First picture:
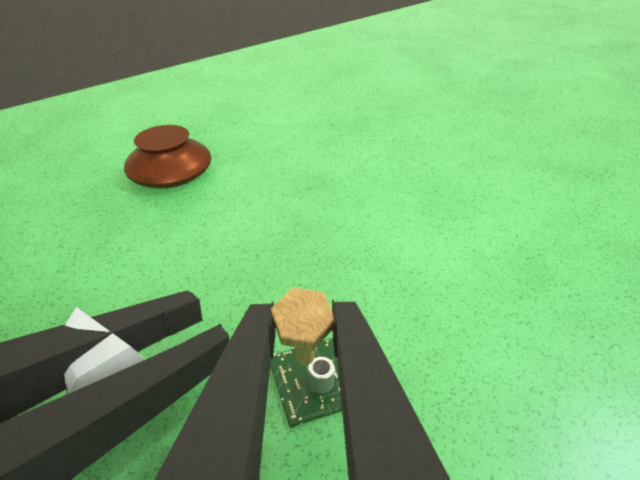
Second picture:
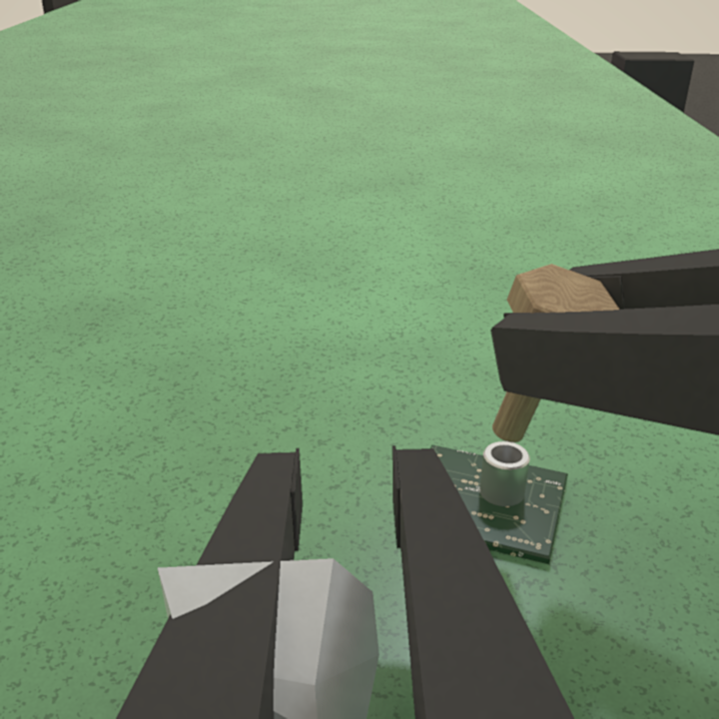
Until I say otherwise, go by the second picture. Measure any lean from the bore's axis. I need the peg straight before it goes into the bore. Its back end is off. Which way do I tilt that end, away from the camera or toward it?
Away from the camera.
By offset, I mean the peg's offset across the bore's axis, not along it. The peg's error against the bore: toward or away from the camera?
Toward
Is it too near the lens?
Yes
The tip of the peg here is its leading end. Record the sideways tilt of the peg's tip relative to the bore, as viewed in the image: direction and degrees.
Left, 13°
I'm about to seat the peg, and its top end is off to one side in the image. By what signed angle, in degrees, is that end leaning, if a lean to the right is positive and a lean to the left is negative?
13°
